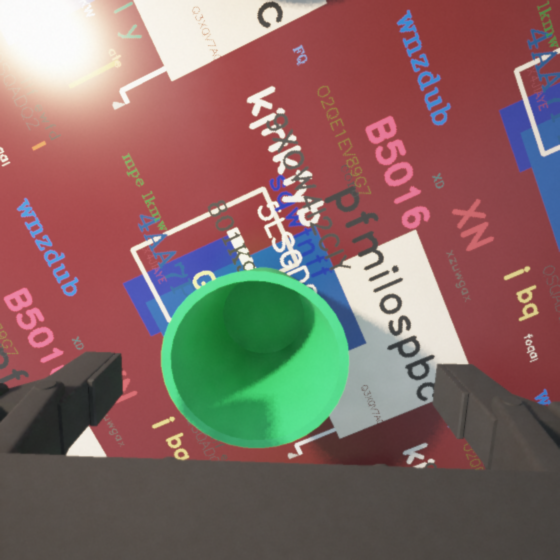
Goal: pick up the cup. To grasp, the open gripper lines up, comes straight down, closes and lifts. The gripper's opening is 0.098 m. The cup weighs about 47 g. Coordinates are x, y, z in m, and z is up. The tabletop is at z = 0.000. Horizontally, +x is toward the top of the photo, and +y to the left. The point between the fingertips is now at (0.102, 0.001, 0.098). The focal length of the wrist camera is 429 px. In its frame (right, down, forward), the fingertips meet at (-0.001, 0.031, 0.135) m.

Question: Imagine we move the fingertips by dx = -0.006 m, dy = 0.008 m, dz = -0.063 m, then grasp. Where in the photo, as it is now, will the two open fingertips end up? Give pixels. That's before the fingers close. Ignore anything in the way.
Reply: (156, 330) and (368, 337)

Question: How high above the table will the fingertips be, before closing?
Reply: 0.035 m

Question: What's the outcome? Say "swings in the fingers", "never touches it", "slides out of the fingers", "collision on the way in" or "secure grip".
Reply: secure grip

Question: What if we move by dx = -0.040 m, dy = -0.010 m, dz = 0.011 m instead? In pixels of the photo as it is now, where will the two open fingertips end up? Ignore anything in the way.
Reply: (151, 507) and (468, 518)

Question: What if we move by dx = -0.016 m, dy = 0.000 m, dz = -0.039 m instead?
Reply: (160, 370) and (399, 378)
